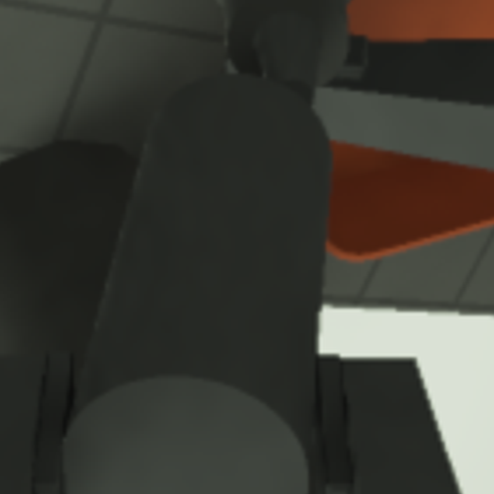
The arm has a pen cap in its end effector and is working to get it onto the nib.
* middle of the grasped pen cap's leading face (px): [239, 156]
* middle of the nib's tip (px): [292, 98]
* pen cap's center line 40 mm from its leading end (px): [191, 437]
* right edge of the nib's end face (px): [314, 97]
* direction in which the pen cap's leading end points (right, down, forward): [0.02, -0.58, 0.81]
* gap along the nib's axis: 1.3 mm
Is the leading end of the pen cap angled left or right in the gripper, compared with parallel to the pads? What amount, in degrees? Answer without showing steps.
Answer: right, 6°
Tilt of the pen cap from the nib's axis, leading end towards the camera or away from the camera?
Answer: away
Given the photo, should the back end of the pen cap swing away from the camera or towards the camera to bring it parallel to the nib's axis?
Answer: away
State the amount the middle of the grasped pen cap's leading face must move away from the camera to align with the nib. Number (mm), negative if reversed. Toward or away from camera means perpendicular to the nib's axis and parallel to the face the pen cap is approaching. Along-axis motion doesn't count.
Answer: -5.0
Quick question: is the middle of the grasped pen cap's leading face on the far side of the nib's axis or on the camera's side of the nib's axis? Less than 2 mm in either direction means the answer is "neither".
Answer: far side
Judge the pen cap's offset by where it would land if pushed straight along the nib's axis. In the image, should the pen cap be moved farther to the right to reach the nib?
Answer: Yes
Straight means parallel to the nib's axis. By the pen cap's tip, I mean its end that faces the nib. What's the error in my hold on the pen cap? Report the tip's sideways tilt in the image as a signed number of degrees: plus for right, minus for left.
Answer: 6°
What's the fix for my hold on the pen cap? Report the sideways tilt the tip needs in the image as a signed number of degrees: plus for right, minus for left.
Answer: -6°
